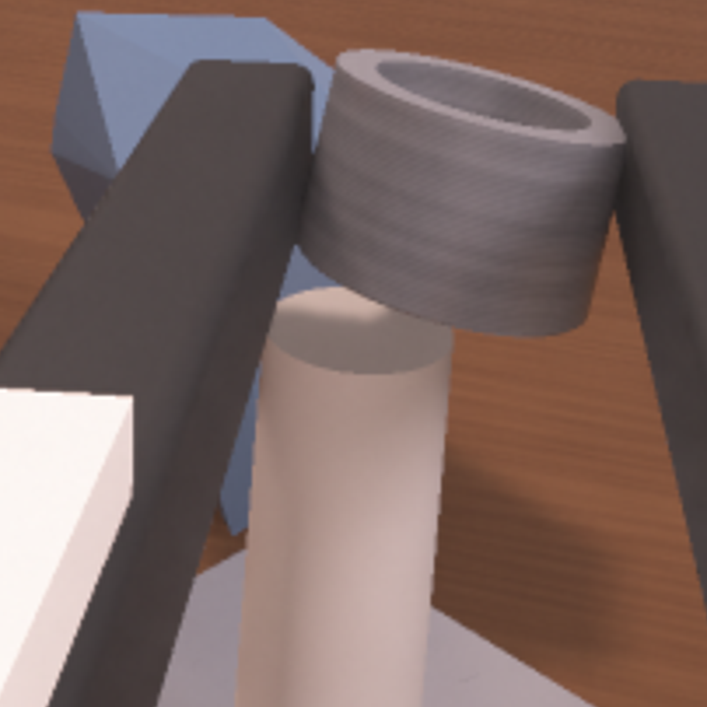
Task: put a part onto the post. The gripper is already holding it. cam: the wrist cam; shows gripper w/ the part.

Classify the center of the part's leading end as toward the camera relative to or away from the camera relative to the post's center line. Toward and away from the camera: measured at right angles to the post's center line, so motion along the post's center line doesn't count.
Toward
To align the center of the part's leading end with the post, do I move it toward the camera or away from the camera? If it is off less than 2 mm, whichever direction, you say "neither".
Away
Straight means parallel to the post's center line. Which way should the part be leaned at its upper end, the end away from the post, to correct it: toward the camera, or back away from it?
Toward the camera
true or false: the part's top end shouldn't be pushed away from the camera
true
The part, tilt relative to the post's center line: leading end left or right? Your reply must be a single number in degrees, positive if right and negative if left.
-9
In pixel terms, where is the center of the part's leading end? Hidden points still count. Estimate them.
(440, 272)
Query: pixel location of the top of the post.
(359, 328)
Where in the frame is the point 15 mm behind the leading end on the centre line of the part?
(480, 102)
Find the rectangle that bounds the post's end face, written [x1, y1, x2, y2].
[264, 287, 453, 374]
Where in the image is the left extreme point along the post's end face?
(264, 318)
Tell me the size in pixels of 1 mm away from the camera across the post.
5.1
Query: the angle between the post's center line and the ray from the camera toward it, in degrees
65°
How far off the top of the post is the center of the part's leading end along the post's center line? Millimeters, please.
7 mm
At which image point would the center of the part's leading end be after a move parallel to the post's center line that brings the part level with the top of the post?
(433, 351)
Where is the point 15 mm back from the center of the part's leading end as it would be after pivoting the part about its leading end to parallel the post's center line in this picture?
(454, 102)
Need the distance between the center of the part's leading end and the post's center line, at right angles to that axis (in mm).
7 mm
